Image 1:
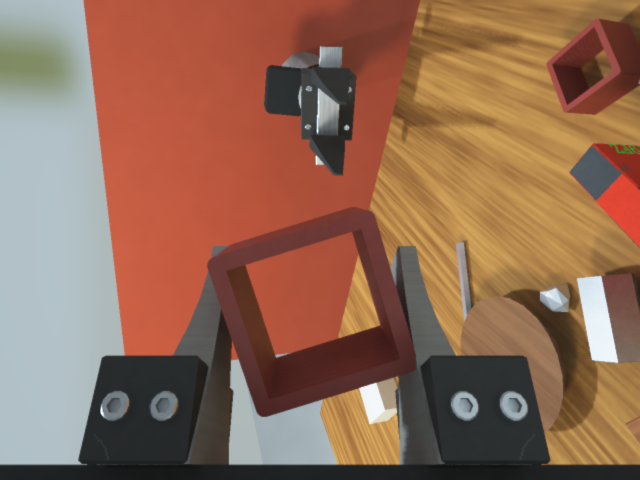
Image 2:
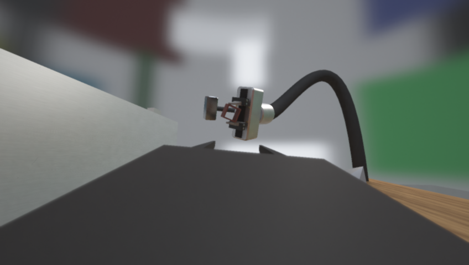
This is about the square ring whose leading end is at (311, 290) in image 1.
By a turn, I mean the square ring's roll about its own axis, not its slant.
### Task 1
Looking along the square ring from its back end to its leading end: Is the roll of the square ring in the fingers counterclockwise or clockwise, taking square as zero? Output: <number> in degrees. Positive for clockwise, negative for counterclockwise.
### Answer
-17
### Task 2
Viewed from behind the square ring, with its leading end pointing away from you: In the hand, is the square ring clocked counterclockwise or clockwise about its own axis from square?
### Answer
Counterclockwise
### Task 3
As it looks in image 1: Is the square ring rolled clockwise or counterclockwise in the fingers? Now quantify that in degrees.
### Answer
Counterclockwise, 17°
